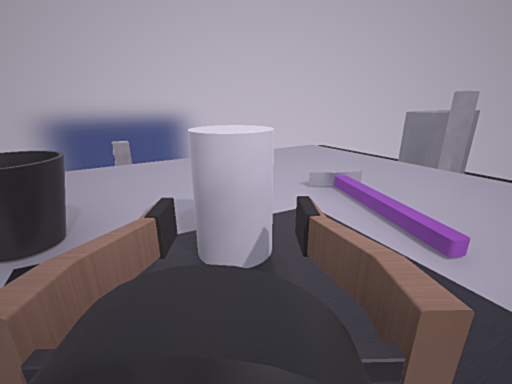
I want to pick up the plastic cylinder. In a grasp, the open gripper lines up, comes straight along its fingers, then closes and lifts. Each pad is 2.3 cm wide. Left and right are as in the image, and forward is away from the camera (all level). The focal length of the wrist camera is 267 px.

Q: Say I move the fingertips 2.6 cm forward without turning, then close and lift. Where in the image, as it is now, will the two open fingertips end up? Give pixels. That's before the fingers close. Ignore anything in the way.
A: (186, 201) and (290, 200)

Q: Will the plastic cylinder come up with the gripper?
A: No
